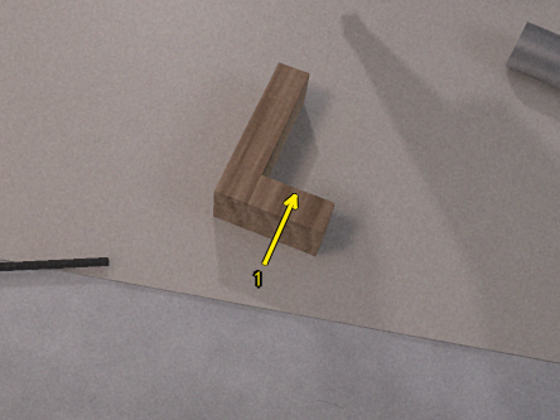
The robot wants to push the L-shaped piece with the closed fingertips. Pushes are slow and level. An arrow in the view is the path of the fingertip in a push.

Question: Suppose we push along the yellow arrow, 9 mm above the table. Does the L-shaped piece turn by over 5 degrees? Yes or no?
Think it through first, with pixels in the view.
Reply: The push goes from (264, 263) to (294, 196).
In the view, it goes mostly up.
The center of mass is at (270, 165). Projected to the push's height, it's at (269, 170).
The push's line passes right of the center of mass.
Pushing up, right of the center of mass, turns it counterclockwise.
Answer: Yes
